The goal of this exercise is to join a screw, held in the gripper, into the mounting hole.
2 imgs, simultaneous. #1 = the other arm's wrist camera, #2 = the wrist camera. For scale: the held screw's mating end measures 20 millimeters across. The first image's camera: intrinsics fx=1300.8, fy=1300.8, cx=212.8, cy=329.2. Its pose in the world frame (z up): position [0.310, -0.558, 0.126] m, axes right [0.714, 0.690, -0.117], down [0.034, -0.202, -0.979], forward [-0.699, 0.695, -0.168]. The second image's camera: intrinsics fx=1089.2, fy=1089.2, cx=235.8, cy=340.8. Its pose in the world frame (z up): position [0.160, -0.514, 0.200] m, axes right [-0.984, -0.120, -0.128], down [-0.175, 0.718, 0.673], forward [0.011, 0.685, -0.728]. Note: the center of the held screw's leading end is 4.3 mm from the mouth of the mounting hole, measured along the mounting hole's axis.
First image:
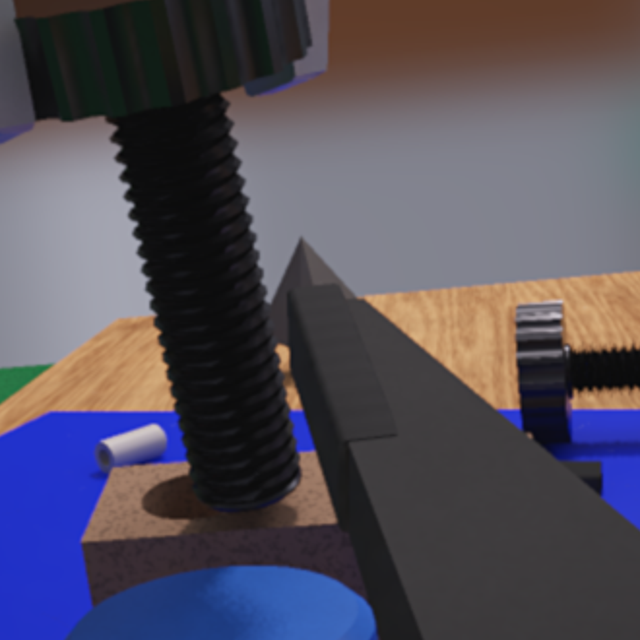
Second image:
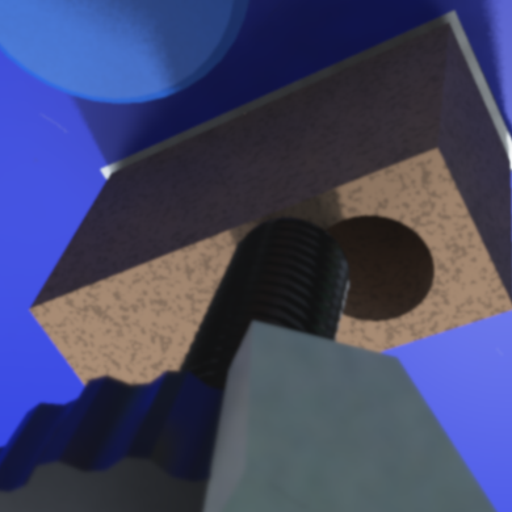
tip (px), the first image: (249, 484)
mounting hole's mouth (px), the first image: (197, 494)
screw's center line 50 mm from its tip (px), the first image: (191, 219)
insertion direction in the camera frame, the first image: [0.13, 0.95, 0.29]
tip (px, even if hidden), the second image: (290, 270)
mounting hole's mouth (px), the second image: (371, 269)
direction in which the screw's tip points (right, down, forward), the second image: [0.19, -0.48, 0.86]
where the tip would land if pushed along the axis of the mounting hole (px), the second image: (294, 256)
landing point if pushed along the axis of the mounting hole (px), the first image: (252, 507)

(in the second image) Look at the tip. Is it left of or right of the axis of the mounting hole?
left

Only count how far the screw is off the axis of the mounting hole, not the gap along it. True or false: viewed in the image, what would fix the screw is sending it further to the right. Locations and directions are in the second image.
True

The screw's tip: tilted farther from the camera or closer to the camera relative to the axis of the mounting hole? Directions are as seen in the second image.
farther

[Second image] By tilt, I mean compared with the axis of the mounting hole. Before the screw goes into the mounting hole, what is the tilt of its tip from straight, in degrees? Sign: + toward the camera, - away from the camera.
-7°

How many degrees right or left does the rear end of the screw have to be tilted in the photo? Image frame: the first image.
4° right.
